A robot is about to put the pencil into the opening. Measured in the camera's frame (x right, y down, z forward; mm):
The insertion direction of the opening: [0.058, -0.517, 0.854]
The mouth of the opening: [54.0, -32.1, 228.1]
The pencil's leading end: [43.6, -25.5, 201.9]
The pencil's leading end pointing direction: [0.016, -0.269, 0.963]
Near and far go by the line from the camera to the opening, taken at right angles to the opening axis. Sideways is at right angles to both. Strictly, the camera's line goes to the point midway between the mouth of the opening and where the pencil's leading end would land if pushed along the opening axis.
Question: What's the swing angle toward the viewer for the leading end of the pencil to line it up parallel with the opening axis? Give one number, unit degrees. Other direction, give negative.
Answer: 13

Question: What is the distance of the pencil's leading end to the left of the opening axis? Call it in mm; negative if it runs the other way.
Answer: 5.1

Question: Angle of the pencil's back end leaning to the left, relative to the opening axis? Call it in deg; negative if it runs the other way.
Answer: -8

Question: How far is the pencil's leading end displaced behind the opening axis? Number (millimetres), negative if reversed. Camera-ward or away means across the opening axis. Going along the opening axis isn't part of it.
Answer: -10.8
